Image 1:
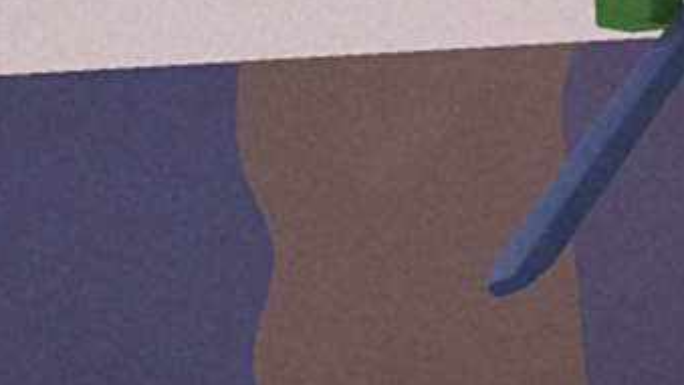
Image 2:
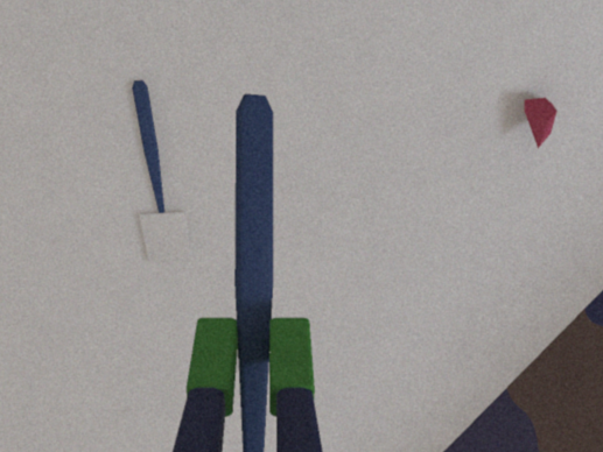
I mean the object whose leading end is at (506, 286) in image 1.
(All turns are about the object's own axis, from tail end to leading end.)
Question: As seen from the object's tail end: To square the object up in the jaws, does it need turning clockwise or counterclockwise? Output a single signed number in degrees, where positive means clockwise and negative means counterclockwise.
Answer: -18

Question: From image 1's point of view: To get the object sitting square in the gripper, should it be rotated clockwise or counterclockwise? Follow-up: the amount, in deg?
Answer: 18° clockwise
